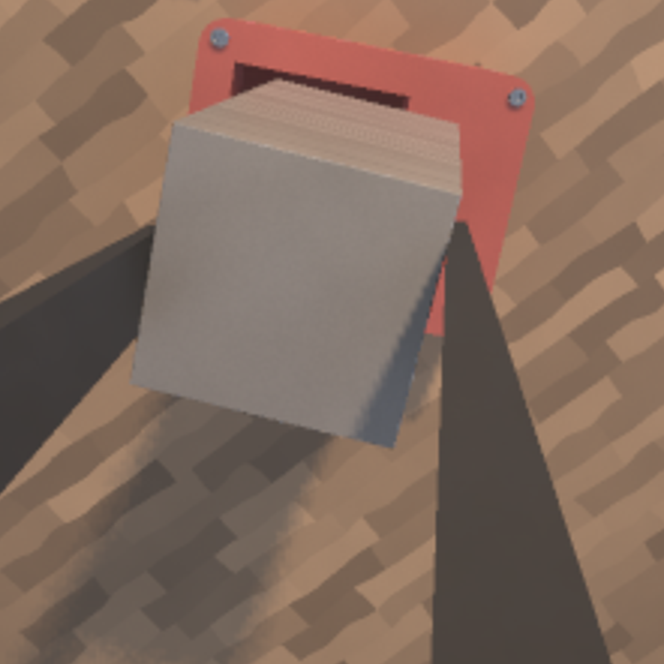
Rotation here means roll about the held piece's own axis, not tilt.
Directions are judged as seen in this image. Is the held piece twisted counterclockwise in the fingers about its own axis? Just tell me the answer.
No
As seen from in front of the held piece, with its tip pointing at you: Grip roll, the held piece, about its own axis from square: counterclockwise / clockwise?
Counterclockwise
